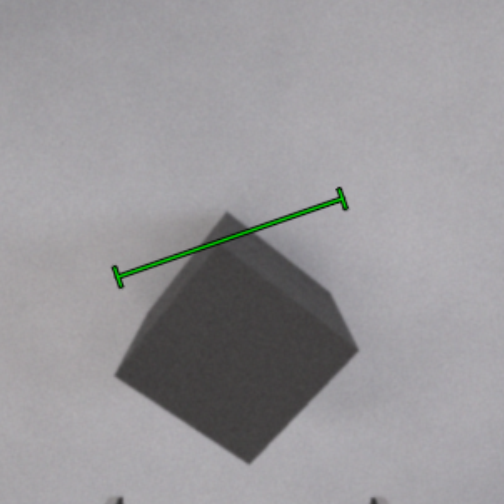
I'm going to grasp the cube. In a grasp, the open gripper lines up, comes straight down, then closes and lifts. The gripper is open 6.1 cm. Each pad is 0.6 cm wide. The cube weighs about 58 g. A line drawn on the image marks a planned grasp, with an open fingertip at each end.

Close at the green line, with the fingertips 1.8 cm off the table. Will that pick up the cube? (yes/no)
no
